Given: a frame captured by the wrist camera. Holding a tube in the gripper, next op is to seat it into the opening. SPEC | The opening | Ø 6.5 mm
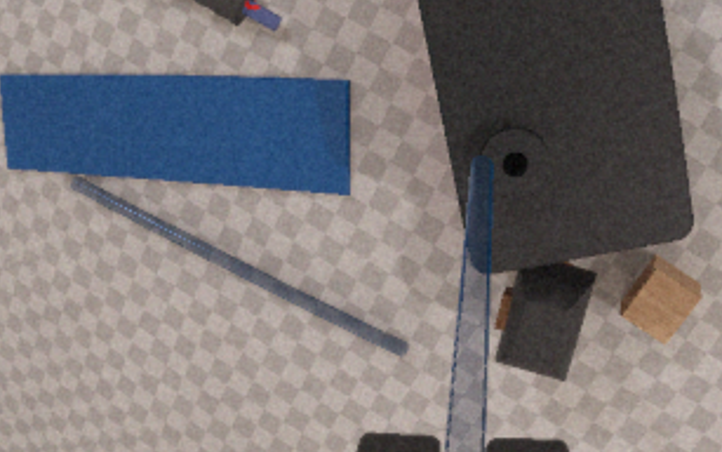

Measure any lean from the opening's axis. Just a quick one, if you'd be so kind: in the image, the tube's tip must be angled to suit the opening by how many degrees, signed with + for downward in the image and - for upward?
+9°

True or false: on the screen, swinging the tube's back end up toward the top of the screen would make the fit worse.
False

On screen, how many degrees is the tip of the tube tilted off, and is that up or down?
9°, up

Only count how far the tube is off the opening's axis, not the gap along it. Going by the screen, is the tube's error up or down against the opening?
The error is up on the screen.

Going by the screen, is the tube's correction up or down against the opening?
The correction is down on the screen.

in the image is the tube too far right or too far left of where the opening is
too far left

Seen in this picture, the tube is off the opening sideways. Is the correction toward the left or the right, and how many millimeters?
Toward the right, 8 mm
